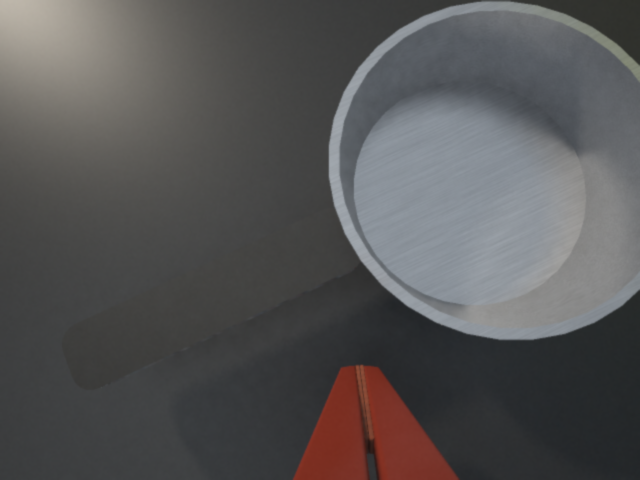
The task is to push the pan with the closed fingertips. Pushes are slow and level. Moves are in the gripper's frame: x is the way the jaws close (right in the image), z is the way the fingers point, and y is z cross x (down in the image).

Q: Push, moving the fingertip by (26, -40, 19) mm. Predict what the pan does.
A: It slides along with almost no turn.
